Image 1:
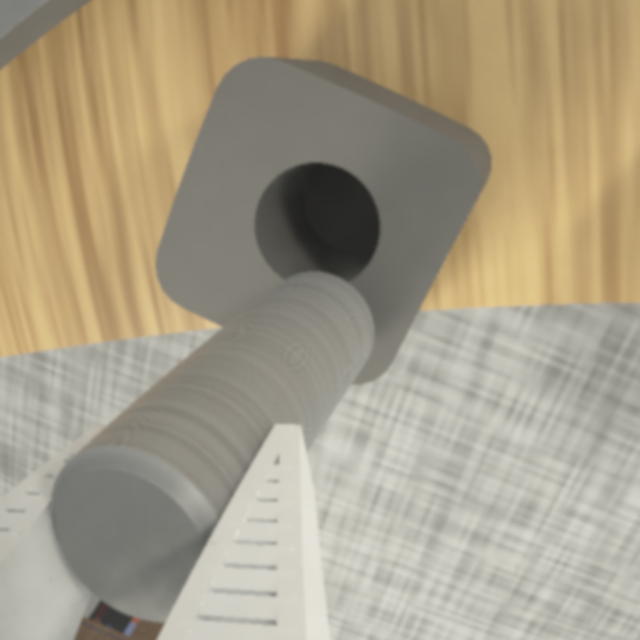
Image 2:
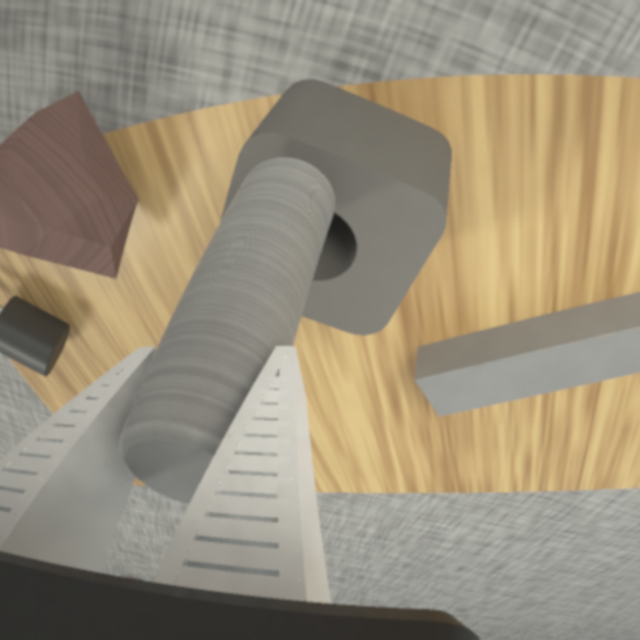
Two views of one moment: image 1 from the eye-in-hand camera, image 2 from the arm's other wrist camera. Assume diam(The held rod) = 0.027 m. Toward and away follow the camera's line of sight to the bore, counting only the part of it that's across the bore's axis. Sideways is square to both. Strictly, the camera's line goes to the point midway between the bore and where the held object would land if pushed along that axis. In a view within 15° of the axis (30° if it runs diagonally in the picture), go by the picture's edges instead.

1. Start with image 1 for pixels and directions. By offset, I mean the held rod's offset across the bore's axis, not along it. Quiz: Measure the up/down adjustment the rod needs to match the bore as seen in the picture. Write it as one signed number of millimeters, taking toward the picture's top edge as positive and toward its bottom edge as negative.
+22 mm

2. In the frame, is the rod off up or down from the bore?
down

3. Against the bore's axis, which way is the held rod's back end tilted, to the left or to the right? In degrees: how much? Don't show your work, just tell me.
Left, 0.8°

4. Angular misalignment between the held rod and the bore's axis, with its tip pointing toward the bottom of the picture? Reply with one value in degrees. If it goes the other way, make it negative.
+0.8
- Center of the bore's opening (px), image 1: (315, 227)
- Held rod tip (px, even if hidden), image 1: (318, 327)
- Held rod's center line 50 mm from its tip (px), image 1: (236, 418)
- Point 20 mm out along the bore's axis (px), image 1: (288, 246)
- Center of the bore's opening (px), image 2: (310, 244)
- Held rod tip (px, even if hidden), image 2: (289, 195)
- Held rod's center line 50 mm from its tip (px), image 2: (237, 319)
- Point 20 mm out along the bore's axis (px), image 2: (295, 285)
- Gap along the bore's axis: 7 mm
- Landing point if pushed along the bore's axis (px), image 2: (295, 183)
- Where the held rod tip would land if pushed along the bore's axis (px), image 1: (326, 318)
